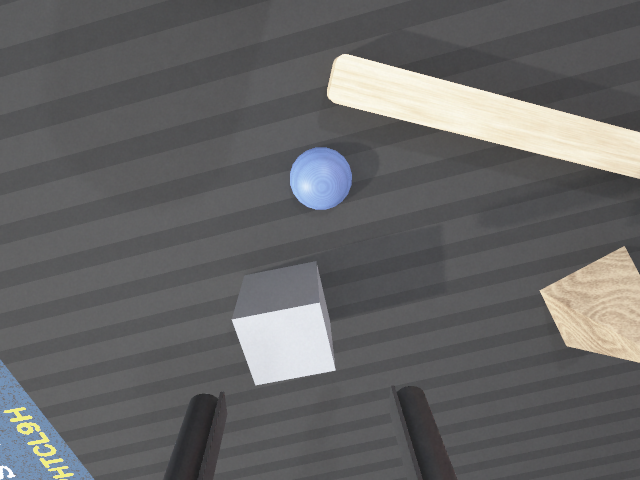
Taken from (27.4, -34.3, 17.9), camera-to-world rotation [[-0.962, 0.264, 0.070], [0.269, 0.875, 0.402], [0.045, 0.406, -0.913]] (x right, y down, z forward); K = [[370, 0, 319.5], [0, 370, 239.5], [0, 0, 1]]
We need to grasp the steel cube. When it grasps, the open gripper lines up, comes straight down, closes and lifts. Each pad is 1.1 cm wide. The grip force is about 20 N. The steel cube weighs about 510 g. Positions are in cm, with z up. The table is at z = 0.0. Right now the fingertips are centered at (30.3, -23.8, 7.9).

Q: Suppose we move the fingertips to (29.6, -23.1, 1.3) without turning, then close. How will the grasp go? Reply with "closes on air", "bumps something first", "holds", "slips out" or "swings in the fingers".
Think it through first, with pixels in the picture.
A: Open fingertips: (265, 309) and (377, 306)
Their height above the table: 1.3 cm
Way in: a finger hits the steel cube at (239, 341).
Answer: bumps something first
